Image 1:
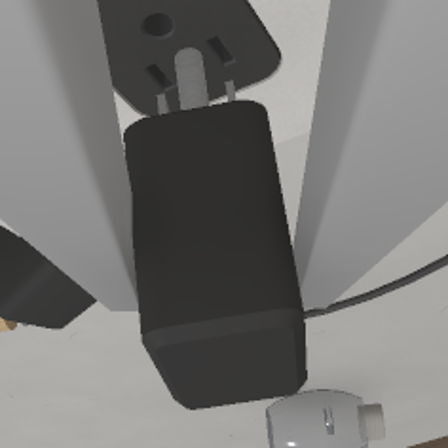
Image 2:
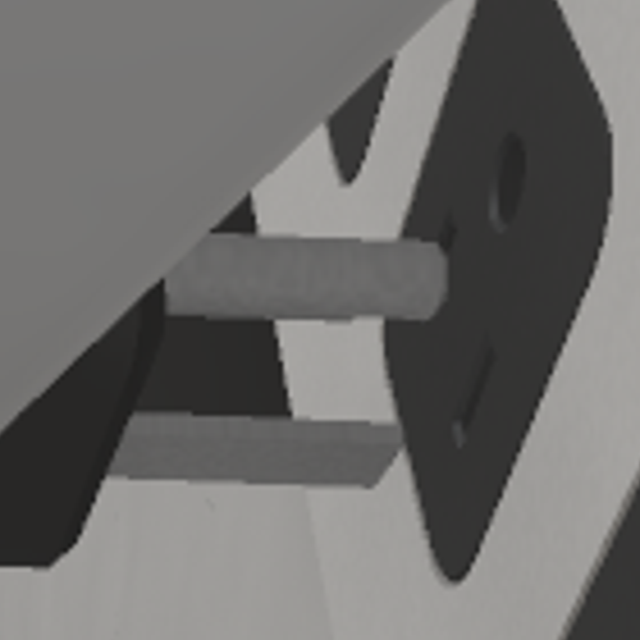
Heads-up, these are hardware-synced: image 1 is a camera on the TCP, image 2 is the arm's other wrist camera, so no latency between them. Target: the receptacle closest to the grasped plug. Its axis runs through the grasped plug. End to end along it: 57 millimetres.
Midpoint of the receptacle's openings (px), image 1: [175, 47]
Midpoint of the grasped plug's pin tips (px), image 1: [192, 78]
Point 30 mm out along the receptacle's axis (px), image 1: [183, 193]
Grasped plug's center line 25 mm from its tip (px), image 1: [209, 194]
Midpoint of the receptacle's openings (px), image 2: [477, 261]
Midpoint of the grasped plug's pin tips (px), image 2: [406, 330]
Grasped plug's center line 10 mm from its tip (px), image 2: [248, 324]
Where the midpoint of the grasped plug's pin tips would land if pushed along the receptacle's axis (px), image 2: [452, 334]
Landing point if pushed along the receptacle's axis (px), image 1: [192, 66]

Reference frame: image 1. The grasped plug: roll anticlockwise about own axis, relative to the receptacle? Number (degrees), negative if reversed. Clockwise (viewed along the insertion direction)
-21

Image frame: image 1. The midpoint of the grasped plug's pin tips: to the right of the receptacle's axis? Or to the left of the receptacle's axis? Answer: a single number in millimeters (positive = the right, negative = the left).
+2.8

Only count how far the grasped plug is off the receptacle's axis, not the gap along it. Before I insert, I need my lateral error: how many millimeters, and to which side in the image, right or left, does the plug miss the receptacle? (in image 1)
2.8 mm, right

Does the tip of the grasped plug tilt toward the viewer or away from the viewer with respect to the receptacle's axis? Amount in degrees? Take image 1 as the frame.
1° away

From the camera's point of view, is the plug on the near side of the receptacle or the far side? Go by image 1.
The far side.

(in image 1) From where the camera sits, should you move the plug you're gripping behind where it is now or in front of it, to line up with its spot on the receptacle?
In front

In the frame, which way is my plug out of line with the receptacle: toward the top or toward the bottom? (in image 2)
bottom

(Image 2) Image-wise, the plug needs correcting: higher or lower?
Higher

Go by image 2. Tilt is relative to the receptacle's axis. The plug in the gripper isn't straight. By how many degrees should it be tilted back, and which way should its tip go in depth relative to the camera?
3°, tip toward the camera

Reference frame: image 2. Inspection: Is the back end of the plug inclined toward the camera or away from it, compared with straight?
The back end is inclined 3° toward the camera.
